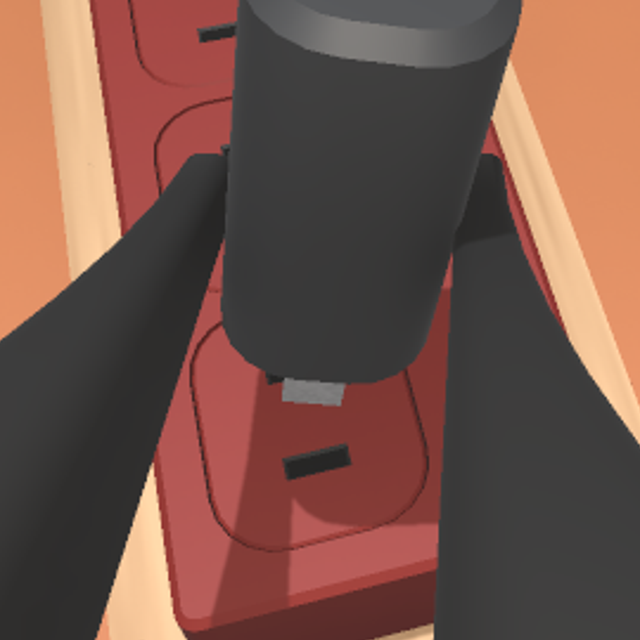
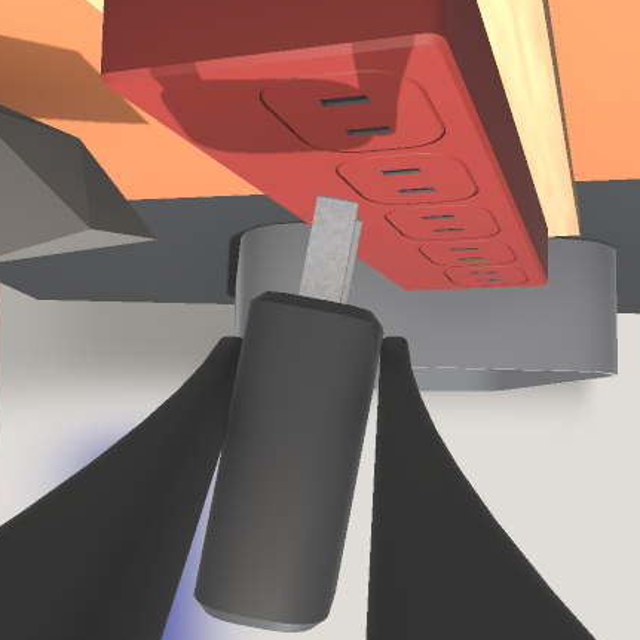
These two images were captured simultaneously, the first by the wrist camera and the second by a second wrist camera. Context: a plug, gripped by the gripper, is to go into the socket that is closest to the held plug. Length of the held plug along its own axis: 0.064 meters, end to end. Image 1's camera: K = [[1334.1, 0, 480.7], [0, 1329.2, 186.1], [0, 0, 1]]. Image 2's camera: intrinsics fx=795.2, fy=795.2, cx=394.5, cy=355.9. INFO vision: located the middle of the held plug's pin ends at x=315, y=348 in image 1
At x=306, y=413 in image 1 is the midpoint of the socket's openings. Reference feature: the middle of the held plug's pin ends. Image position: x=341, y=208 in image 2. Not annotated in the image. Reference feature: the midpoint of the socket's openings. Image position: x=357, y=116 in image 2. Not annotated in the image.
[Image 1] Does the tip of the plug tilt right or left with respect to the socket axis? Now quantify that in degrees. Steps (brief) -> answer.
Tip at x=315, y=348
50 mm back along its center line: x=368, y=34
If it were straight, that would be at x=257, y=49
The difference has a component of 112.0 px right
At about 12.46 px/mm, that's 112.0 / 12.46 = 9.0 mm
Its rear end leans asin(9.0 / 50) = 10° that way, so its tip points left
Answer: Left, 10°
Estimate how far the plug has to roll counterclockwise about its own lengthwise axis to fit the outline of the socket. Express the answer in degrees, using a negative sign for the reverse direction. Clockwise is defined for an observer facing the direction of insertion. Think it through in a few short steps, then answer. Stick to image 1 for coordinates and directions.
Across its tip, its midline runs from x=286, y=345 to x=344, y=350
Matched to the socket, that would run from x=287, y=352 to x=343, y=344
So it's rolled about 15° clockwise
Answer: +15
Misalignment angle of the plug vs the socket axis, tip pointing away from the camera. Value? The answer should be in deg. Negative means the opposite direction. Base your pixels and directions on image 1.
0
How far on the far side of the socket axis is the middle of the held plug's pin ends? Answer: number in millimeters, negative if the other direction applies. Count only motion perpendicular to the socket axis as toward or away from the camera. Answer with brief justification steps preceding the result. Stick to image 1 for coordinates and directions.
Image 1: tip at x=315, y=348, socket at x=306, y=413
Image 2: tip at x=341, y=208, socket at x=357, y=116
Let g be the gap along the axis, d the offset away from image 1's camera, and s the offset to the right in image 1
s ≈ 2.5 mm
In image 1 it looks 6.8 mm out along the axis: 0.45 g + 0.9 d - 0.02 s = 6.8
In image 2 it looks 14.1 mm out along the axis: 0.93 g + 0.36 d + 0.11 s = 14.1
Solving: g = 14.8 mm, d = 0.2 mm
Answer: +0.2
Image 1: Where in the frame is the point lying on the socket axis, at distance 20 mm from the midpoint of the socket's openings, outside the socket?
x=288, y=331
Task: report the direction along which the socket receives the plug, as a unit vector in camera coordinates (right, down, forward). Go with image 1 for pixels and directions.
[-0.01, 0.58, 0.82]
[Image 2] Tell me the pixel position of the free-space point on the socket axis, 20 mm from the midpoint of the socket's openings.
x=355, y=238
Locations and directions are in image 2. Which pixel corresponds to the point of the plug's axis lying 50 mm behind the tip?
x=283, y=515
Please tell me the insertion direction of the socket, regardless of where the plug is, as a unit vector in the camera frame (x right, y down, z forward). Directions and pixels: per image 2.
[0.01, -1.00, 0.09]
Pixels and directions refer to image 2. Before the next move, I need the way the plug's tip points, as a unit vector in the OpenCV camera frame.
[0.18, -0.98, 0.04]
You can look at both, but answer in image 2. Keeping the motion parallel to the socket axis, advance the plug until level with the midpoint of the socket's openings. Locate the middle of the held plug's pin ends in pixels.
x=343, y=118
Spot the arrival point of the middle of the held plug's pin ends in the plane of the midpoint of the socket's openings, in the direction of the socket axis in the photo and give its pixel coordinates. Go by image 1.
x=327, y=407
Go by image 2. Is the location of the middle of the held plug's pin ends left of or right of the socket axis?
Left
